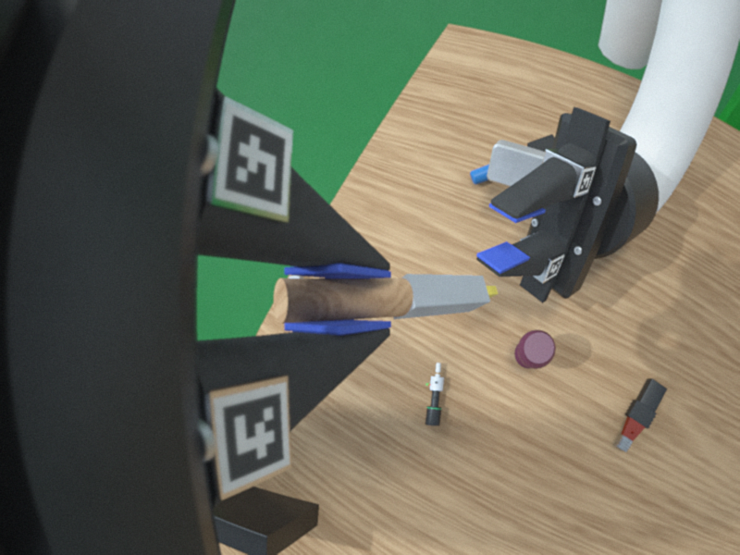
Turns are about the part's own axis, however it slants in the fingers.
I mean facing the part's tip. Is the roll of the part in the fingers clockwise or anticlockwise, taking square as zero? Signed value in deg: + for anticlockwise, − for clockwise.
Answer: -19
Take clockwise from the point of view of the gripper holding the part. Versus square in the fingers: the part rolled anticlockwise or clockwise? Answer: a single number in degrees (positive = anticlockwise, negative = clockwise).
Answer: +19
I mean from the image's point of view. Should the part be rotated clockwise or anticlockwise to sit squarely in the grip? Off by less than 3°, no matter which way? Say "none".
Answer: Clockwise
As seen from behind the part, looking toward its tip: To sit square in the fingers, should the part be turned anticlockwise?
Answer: No
